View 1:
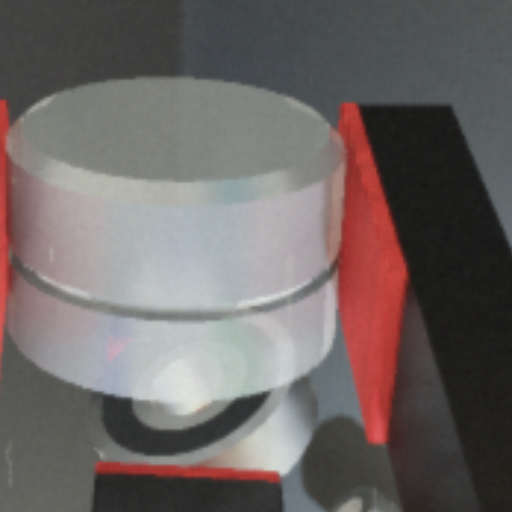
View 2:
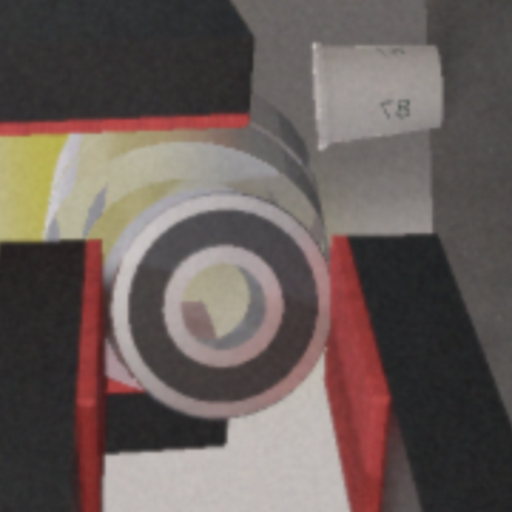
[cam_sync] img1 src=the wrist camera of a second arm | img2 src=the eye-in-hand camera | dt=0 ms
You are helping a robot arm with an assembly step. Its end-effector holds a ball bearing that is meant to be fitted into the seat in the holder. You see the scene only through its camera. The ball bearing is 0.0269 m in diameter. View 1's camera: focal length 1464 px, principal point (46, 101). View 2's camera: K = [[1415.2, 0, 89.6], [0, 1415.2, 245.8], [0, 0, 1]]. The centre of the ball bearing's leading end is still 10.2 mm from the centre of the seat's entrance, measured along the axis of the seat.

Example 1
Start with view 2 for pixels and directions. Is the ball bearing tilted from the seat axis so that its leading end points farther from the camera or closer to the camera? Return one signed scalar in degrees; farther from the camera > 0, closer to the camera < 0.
23.1
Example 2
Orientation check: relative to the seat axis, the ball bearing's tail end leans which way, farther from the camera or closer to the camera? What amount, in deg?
23.1° closer
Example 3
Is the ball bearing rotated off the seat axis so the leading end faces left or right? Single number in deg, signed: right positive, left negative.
-12.0
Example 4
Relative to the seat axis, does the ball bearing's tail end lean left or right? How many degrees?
12.0° right
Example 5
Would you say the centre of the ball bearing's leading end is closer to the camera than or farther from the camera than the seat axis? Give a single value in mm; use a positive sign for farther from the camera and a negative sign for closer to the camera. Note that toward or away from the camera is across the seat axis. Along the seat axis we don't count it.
-2
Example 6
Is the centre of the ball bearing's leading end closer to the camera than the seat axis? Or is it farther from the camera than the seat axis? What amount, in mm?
2 mm closer
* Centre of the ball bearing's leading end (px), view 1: (188, 383)
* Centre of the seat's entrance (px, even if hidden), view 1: (169, 318)
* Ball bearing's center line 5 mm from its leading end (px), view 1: (203, 413)
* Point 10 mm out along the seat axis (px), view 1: (167, 394)
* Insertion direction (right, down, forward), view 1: [0.00, -0.95, -0.32]
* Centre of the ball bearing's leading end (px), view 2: (208, 297)
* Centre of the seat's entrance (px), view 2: (184, 274)
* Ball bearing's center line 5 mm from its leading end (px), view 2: (217, 303)
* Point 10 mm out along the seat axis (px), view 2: (185, 314)
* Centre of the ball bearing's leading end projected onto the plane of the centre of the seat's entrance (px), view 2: (206, 257)
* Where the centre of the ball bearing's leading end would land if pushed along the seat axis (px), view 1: (191, 308)
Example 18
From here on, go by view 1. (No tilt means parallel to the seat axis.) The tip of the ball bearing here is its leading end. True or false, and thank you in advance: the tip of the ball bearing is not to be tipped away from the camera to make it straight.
False
